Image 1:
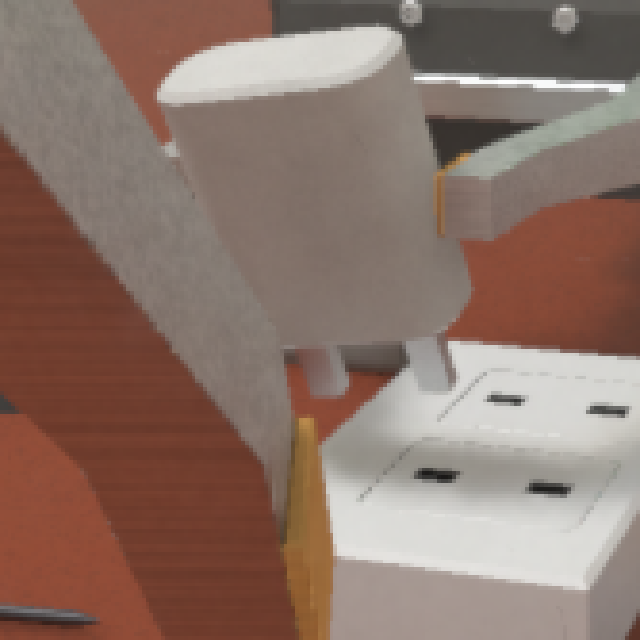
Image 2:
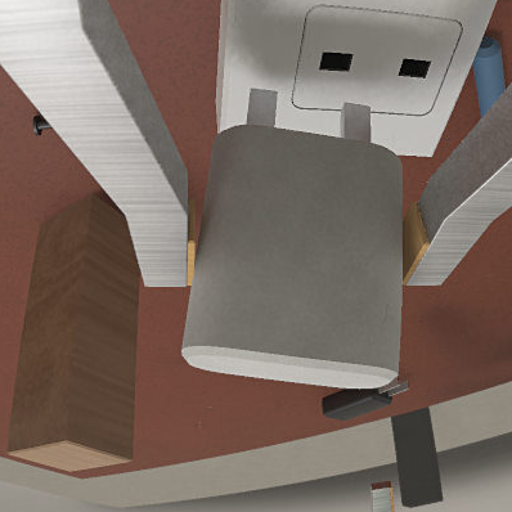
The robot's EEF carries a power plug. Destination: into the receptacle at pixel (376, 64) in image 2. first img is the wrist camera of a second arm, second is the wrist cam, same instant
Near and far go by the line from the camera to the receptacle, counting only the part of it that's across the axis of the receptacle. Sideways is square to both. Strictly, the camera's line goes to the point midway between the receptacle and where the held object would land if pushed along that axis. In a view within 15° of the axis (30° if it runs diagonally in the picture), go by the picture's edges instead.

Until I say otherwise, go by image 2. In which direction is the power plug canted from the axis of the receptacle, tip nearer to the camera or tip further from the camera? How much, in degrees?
nearer, 9 degrees

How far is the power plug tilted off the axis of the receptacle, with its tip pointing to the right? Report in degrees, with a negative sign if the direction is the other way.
14

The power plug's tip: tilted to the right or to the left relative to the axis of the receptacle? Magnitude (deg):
right, 14 degrees

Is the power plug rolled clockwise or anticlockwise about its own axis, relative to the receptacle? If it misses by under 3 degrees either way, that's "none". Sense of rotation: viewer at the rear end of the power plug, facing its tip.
none

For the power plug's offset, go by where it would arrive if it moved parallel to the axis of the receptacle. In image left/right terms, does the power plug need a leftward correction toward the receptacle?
No

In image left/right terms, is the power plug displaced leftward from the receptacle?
Yes
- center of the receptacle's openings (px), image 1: [492, 481]
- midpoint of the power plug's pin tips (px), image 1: [385, 390]
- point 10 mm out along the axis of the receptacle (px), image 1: [491, 431]
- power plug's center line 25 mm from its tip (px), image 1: [345, 270]
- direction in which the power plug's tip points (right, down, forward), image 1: [0.23, 0.75, 0.62]
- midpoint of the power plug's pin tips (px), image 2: [309, 100]
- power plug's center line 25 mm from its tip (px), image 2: [304, 194]
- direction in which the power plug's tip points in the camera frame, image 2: [0.15, -0.94, 0.32]
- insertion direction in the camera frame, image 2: [0.00, -0.84, 0.55]
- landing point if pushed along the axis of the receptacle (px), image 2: [299, 60]
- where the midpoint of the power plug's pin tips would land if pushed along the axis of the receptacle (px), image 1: [389, 469]
